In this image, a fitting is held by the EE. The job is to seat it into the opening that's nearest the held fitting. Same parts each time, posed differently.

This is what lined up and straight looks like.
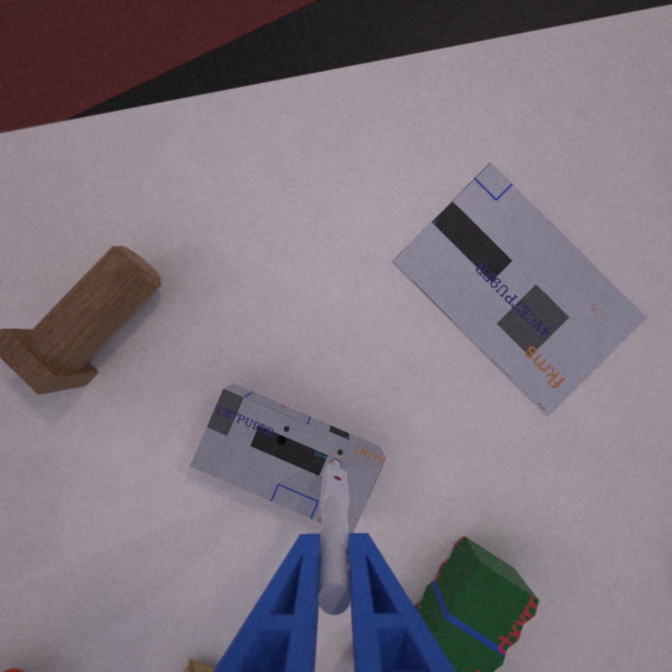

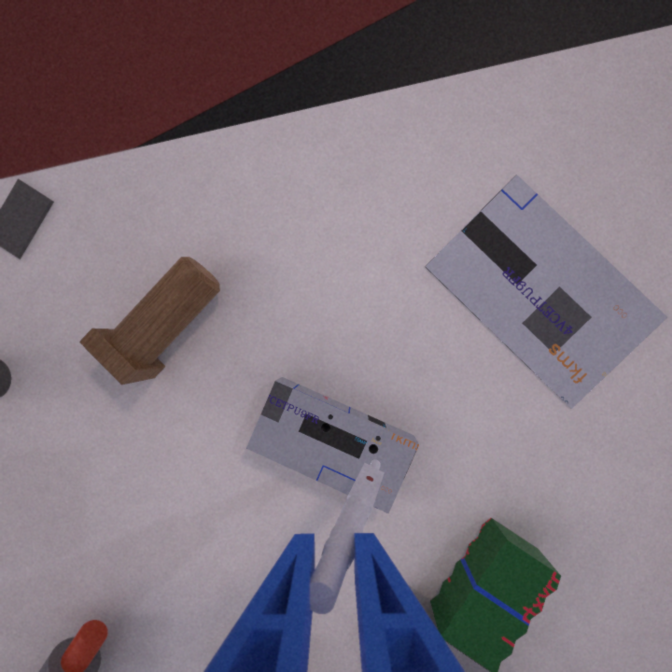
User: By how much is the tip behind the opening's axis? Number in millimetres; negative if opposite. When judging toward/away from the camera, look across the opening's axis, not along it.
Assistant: 0

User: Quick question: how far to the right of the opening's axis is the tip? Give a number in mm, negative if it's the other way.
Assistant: 0
